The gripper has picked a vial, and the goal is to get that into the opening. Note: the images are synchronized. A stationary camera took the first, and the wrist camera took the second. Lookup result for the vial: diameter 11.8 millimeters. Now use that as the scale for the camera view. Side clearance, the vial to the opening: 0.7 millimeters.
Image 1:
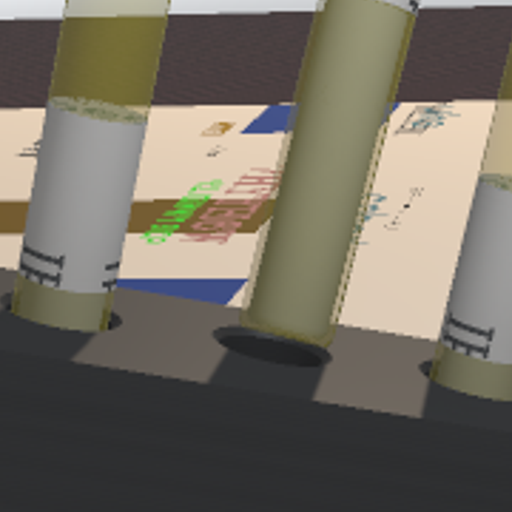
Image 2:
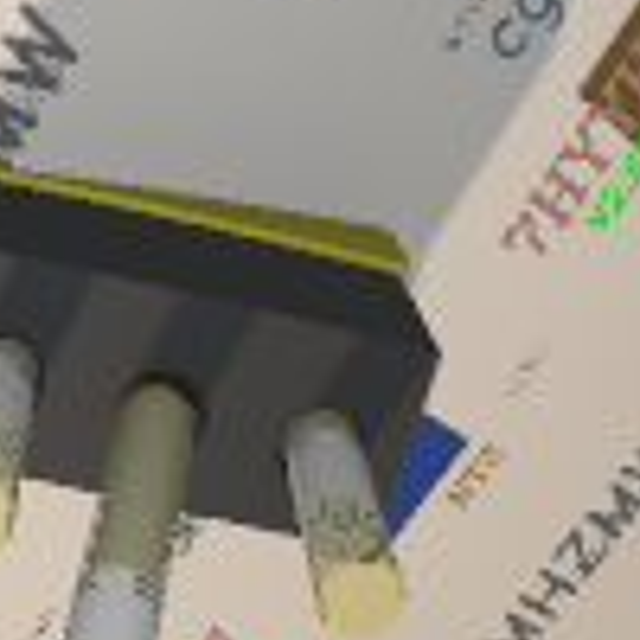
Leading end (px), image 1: (283, 337)
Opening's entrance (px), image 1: (272, 345)
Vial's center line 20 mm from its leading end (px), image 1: (324, 176)
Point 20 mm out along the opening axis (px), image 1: (307, 186)
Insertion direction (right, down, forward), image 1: [-0.19, 0.92, 0.34]
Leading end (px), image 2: (158, 412)
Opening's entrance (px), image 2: (162, 415)
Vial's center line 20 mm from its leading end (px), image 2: (140, 496)
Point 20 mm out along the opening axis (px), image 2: (165, 472)
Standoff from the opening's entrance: 1.6 mm
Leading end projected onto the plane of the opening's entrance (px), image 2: (158, 407)
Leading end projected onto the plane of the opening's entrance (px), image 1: (281, 349)
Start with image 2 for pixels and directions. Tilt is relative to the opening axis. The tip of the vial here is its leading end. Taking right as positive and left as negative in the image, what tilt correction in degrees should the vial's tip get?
-9°
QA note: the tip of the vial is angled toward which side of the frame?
Right
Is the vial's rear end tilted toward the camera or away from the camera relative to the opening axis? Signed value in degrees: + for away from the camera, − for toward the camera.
13
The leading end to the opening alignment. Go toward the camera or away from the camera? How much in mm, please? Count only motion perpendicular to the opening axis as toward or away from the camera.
Away, 1.3 mm
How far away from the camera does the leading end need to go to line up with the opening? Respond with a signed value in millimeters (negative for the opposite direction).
1.3
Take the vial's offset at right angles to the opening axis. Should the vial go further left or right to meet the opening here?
right
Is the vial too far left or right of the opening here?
left
